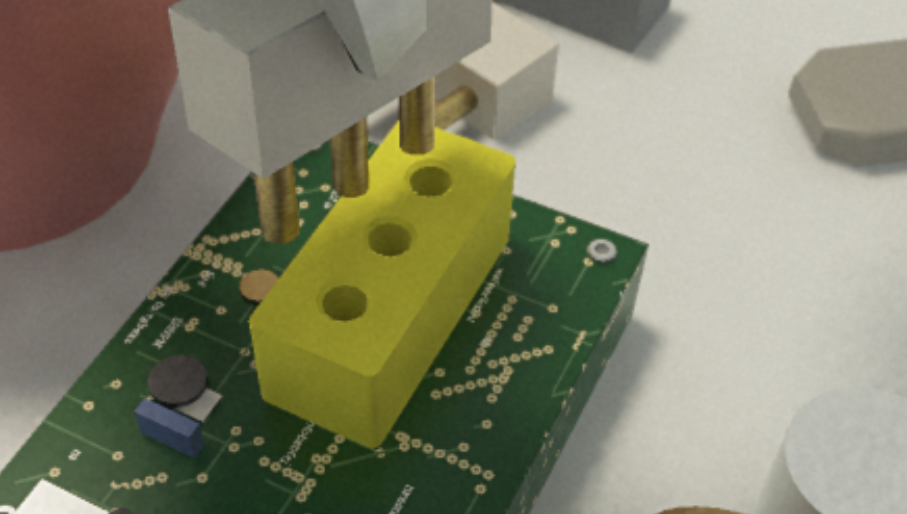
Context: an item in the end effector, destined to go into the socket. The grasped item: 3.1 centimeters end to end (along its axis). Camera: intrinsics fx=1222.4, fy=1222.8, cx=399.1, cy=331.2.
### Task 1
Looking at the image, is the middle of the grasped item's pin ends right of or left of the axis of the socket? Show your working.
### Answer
Bottom at (351, 186), socket at (389, 236)
Gap along the axis ≈ 6.7 mm
Pushed straight in, it lands at (353, 221)
Its miss has a component of 35.8 px left
Scale that way ≈ 7.6 px/mm
Offset = 35.8 / 7.6 = 4.7 mm
=> Left
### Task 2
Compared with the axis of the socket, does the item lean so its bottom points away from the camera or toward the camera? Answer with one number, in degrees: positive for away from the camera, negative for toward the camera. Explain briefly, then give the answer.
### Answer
If it were straight, the item would be seen about 44° from end-on
It's seen about 51° from end-on
Its back end leans 51 - 44 = 7° away from the camera, so its bottom points toward the camera
=> -7
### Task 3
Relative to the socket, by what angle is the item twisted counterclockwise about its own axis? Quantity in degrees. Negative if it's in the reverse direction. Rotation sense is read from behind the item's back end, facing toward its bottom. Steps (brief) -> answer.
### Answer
Across its bottom, its midline runs from (267, 239) to (428, 137)
Matched to the socket, that would run from (293, 252) to (402, 126)
So it's rolled about 17° clockwise
=> -17
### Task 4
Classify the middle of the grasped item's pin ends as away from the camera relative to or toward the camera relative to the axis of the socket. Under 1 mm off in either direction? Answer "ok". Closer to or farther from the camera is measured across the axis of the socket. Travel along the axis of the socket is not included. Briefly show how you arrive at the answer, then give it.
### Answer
Bottom at (351, 186), socket at (389, 236)
Gap along the axis ≈ 6.7 mm
Pushed straight in, it lands at (353, 221)
Its miss has a component of 15.9 px away from the camera
Scale that way ≈ 5.65 px/mm
Offset = 15.9 / 5.65 = 2.8 mm
=> Away
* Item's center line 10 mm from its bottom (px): (347, 122)
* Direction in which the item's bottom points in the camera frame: [0.01, 0.69, 0.72]
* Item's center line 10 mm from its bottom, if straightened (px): (348, 128)
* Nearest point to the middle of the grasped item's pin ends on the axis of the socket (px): (388, 200)
